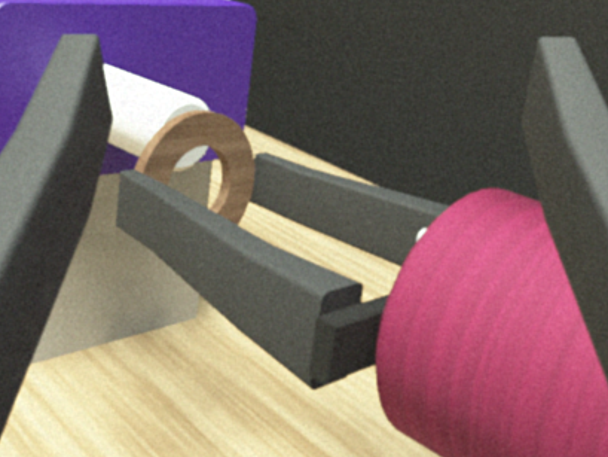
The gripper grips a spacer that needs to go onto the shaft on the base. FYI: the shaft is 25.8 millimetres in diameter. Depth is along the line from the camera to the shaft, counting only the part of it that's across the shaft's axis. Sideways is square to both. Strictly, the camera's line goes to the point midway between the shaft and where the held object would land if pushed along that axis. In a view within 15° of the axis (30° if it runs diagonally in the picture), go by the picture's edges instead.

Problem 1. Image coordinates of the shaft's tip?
[185, 135]
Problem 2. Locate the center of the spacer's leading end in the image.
[191, 183]
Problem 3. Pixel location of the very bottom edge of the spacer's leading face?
[162, 253]
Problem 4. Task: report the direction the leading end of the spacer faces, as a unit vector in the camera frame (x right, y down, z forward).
[-0.73, -0.17, 0.66]
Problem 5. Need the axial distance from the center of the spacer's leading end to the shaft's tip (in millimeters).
13.0
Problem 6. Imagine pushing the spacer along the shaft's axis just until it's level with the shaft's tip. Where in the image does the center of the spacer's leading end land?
[167, 171]
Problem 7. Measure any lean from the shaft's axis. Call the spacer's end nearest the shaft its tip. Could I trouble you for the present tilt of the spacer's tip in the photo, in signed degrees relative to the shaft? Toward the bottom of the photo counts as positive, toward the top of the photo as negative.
+4°
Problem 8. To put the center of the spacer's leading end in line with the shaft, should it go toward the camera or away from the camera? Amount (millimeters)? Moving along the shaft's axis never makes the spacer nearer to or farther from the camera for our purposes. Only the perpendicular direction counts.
1.0 mm away
